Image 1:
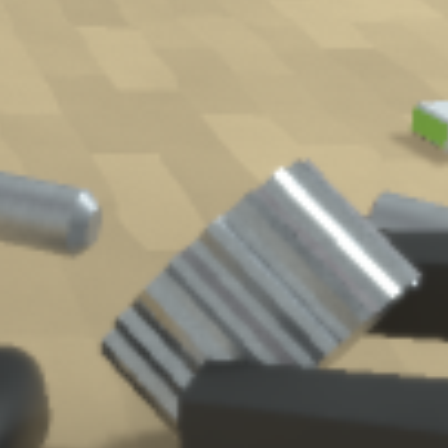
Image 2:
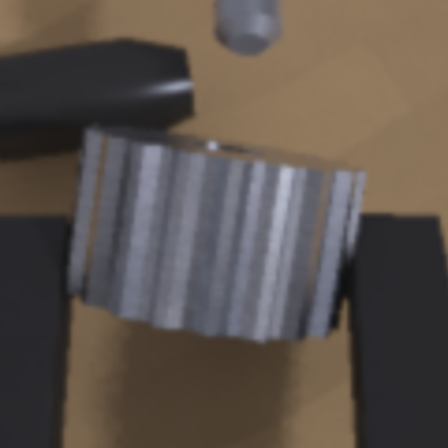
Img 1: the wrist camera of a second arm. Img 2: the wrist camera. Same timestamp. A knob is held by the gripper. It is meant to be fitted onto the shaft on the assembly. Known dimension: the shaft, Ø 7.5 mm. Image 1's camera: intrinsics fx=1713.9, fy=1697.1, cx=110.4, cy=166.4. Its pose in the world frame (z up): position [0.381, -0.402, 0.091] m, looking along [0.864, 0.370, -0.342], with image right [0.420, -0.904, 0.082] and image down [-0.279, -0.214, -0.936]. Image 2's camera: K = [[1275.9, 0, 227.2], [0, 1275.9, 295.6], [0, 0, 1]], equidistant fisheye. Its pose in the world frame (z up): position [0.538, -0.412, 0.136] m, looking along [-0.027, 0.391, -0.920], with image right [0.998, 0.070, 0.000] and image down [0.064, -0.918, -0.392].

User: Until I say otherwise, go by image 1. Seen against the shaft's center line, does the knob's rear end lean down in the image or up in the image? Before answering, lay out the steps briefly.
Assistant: Leading end at [204, 256]
10 mm back along its center line: [271, 328]
If it were straight, that would be at [299, 277]
The difference has a component of 55.7 px down in the image
At about 9.91 px/mm, that's 55.7 / 9.91 = 5.6 mm
Its rear end leans asin(5.6 / 10) = 34° that way, so its leading end points up in the image
Answer: down

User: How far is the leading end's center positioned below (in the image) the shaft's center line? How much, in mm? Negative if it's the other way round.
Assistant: 0.5

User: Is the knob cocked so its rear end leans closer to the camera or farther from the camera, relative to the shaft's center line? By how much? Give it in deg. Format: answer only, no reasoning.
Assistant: farther, 5°

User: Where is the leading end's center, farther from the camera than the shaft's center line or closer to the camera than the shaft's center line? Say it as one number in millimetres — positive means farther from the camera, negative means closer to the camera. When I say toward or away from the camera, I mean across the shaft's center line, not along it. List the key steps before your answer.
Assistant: Image 1: leading end at [204, 256], shaft at [94, 227]
Image 2: leading end at [225, 147], shaft at [248, 44]
Let g be the gap along the axis, d the offset away from image 1's camera, and s the offset downward in image 1
s ≈ 0.5 mm
In image 1 it looks 11.5 mm out along the axis: 0.95 g + 0.31 d = 11.5
In image 2 it looks -2.4 mm across the axis (right is positive): 0.91 d - 0.41 s = -2.4
Solving: g = 12.9 mm, d = -2.4 mm
Answer: -2.4
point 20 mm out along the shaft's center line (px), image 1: [277, 266]
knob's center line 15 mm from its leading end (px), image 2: [203, 292]
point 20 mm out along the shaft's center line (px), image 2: [250, 212]
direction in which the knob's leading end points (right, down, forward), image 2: [0.15, -0.97, -0.18]
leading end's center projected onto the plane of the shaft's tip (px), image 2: [225, 42]
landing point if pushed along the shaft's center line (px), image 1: [86, 230]
